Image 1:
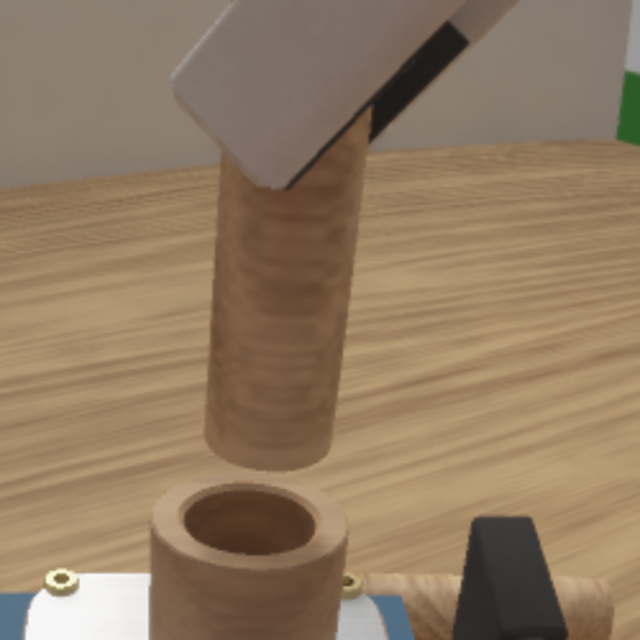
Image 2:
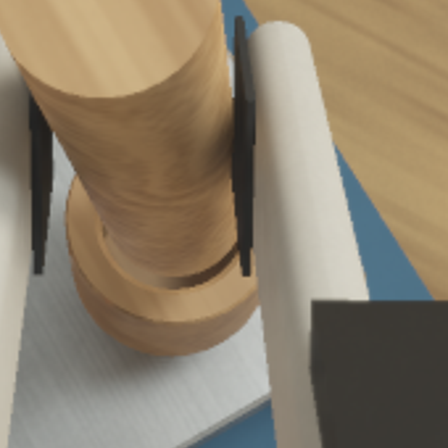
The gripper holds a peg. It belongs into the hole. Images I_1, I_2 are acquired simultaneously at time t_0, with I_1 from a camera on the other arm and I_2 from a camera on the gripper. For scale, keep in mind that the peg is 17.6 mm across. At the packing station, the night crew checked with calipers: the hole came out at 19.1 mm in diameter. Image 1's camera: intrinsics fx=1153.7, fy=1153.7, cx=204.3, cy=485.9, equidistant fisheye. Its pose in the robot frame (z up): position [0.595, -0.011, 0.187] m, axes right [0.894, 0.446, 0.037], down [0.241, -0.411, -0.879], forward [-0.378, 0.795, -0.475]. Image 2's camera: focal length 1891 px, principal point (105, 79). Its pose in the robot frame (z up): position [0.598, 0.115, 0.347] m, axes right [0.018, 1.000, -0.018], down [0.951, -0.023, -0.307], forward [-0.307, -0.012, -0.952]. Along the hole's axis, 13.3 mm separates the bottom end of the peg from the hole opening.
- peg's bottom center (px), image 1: (267, 436)
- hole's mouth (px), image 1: (250, 517)
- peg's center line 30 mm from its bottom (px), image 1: (286, 232)
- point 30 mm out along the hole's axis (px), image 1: (262, 319)
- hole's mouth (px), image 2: (173, 216)
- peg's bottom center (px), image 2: (174, 206)
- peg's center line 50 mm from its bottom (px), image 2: (144, 112)
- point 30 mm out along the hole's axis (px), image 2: (177, 155)
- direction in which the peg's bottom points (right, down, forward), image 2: [0.09, 0.25, 0.96]
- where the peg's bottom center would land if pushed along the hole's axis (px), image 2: (172, 230)
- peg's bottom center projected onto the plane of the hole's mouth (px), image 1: (261, 520)

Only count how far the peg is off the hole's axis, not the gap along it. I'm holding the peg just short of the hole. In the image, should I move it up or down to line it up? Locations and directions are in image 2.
up

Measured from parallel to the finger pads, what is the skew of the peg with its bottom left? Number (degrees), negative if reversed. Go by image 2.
-4.4

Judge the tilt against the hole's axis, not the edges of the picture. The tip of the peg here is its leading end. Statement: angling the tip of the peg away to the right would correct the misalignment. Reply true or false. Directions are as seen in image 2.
false

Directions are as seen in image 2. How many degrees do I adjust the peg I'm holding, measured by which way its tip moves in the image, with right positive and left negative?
-4.4°

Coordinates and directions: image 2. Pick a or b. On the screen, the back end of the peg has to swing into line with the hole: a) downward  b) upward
b
